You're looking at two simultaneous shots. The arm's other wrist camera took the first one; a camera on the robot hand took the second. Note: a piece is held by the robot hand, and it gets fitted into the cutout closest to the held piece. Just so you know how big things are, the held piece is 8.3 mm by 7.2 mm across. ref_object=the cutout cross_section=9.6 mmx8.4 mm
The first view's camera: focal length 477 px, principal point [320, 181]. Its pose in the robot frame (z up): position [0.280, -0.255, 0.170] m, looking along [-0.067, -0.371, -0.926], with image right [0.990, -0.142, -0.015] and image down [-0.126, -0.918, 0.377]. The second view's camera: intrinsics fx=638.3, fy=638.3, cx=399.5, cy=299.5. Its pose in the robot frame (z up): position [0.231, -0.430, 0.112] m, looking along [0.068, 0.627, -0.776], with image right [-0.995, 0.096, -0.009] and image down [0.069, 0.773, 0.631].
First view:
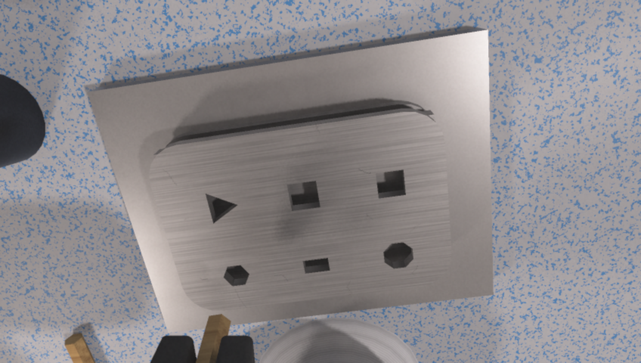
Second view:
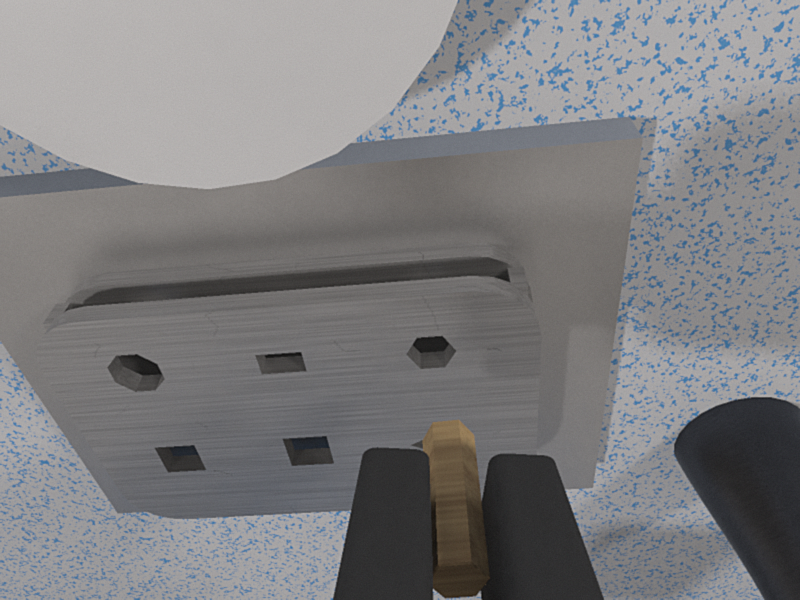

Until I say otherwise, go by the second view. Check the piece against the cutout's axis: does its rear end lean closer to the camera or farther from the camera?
Closer

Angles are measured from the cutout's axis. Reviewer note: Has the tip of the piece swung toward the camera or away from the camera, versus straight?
The tip has swung 6.8° away from the camera.

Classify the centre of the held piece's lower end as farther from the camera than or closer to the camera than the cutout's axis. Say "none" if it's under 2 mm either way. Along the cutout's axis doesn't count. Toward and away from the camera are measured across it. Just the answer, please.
Closer
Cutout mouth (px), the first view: [236, 275]
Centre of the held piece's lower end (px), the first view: [218, 322]
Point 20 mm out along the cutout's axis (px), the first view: [225, 310]
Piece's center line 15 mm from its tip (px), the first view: [209, 360]
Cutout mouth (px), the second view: [431, 352]
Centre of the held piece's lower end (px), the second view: [448, 436]
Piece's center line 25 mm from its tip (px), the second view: [457, 576]
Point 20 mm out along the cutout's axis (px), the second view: [434, 436]
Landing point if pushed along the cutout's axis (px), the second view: [442, 342]
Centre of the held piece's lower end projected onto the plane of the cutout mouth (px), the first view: [231, 282]
